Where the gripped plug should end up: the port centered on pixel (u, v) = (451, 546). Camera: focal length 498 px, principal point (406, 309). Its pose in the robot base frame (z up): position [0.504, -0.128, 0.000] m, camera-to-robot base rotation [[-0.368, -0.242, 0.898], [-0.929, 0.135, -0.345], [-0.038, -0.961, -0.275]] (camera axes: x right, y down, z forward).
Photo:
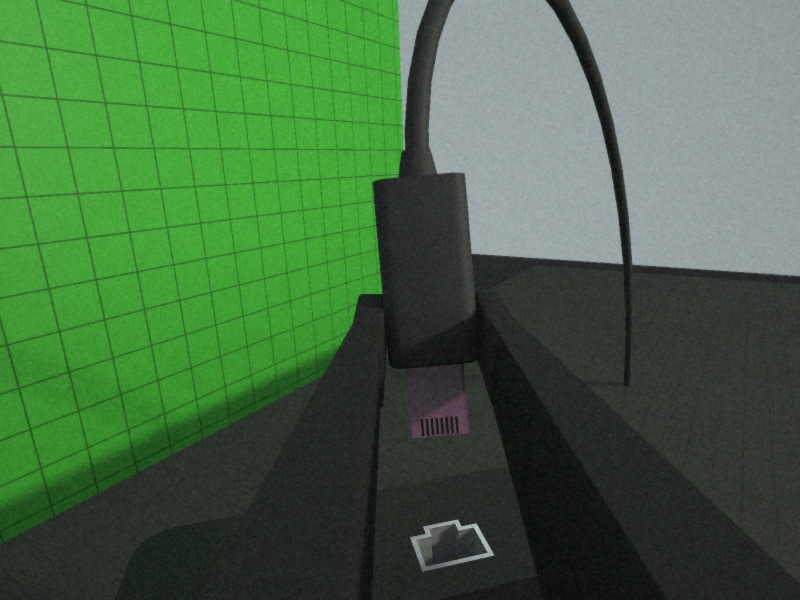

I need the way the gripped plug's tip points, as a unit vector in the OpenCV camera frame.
[0.09, 0.99, 0.07]
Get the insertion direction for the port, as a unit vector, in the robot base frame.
[0.00, 0.00, -1.00]
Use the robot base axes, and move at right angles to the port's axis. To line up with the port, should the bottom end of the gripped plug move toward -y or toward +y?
+y
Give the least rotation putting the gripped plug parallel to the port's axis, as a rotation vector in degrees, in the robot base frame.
[-2, -12, 0]
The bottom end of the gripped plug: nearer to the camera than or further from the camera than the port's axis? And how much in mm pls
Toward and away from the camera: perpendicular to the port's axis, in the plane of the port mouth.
11 mm further
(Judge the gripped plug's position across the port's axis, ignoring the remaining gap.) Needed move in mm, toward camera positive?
11 mm
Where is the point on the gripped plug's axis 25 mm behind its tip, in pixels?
(429, 312)
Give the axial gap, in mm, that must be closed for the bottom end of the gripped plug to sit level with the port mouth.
19 mm
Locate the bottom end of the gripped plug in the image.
(439, 431)
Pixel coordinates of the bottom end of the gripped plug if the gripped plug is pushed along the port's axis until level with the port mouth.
(441, 508)
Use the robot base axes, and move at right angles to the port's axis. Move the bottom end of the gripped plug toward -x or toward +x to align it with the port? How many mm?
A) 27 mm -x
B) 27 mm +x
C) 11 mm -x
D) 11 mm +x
C
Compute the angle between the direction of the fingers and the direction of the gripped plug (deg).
107
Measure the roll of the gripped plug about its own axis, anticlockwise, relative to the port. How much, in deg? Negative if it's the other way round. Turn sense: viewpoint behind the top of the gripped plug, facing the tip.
-13
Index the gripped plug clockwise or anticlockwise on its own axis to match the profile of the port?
Anticlockwise
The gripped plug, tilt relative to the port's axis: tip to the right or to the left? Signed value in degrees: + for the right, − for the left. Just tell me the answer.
4
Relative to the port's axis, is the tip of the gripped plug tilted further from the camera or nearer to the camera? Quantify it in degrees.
12° nearer
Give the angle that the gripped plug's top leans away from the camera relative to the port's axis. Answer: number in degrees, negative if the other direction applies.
12
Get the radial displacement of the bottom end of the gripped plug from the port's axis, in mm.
11
